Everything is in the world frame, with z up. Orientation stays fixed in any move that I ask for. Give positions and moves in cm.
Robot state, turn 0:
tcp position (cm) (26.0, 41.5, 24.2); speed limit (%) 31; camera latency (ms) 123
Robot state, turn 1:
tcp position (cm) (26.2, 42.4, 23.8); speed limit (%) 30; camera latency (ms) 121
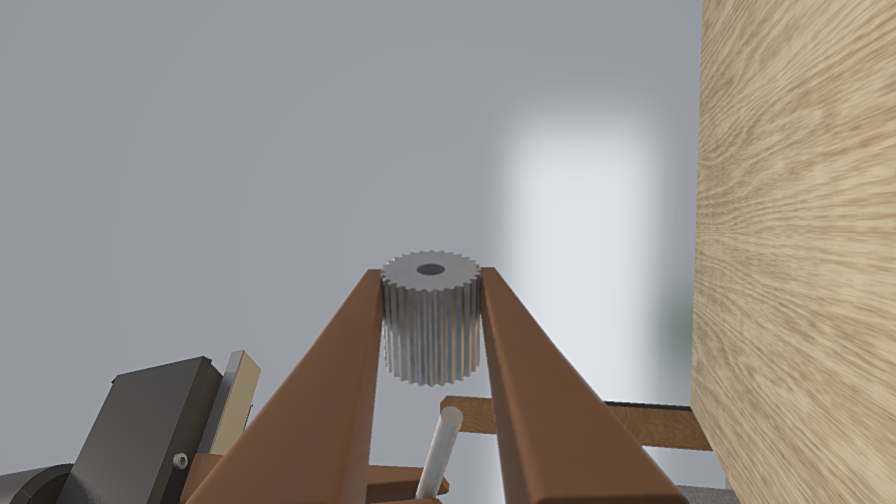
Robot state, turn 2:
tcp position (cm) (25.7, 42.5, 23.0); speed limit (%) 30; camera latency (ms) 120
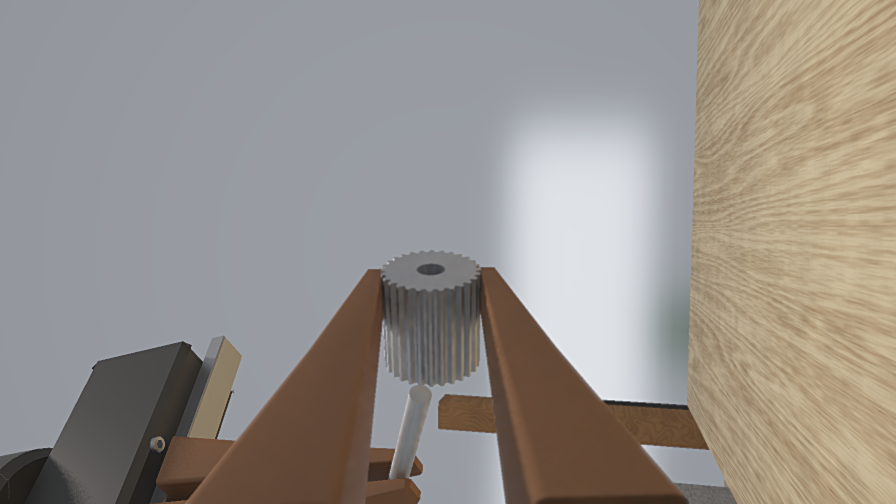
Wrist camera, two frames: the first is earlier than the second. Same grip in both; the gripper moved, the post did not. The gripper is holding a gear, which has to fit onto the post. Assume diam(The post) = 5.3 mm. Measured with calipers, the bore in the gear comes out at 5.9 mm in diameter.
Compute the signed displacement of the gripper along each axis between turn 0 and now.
(-0.3, 1.0, -1.2)

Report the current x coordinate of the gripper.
25.7
